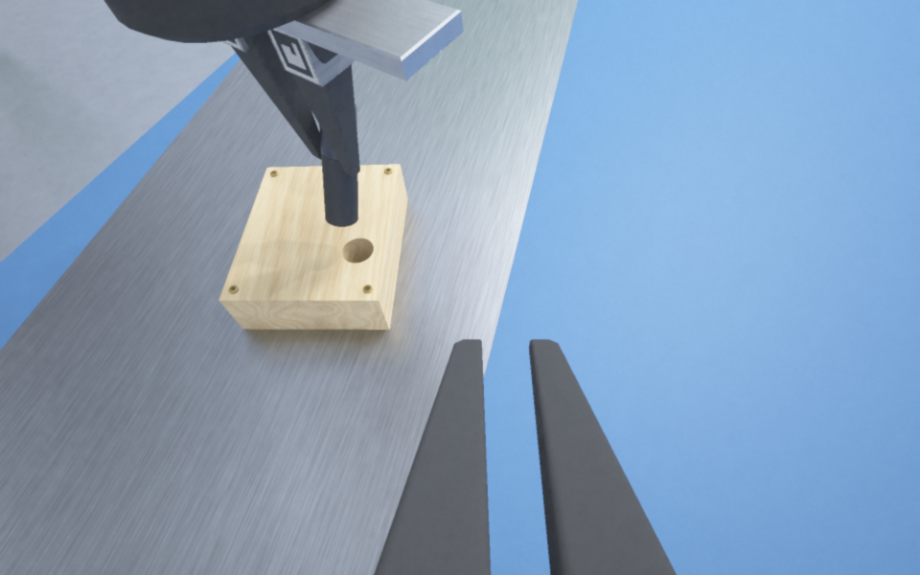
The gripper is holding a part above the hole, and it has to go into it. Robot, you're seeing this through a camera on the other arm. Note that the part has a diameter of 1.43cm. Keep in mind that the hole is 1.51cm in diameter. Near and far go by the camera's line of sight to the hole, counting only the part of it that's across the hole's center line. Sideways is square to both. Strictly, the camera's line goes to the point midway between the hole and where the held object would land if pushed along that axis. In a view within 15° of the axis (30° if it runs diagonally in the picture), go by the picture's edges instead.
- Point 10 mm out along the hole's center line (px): x=352, y=236
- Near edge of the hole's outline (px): x=362, y=261
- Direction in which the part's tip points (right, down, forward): [-0.11, 0.77, 0.63]
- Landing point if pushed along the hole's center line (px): x=353, y=248
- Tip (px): x=341, y=218
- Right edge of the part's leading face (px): x=358, y=217
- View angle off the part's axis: 57°
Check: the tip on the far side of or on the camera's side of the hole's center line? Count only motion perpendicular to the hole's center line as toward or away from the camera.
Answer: Far side
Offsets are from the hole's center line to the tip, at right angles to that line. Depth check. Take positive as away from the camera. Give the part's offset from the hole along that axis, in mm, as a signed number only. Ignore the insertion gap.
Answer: +2
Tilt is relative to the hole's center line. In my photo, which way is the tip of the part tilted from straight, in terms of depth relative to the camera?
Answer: Toward the camera
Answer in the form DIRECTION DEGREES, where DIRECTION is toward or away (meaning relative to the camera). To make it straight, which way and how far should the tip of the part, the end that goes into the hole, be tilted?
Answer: away 11
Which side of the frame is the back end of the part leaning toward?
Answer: Right
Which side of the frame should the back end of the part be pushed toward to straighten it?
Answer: Left
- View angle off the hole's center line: 41°
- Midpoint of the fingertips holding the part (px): x=336, y=164
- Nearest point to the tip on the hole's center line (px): x=346, y=220
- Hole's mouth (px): x=357, y=250
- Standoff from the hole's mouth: 21 mm
